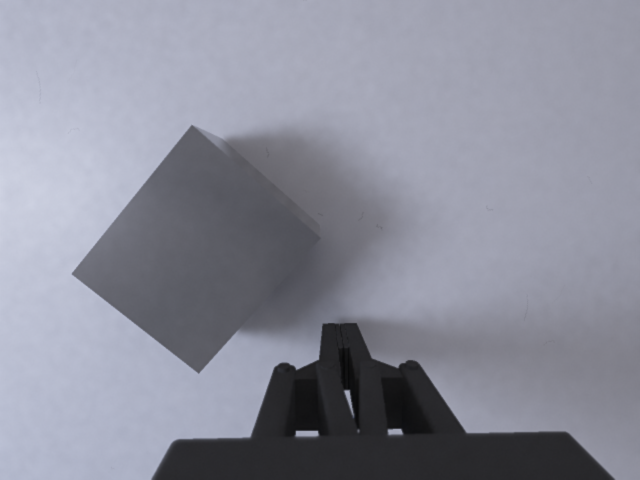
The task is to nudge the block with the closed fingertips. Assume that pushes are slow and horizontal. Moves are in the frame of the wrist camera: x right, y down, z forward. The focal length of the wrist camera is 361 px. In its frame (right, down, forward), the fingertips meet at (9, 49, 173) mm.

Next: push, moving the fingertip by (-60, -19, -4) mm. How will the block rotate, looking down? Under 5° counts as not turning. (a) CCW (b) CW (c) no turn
b
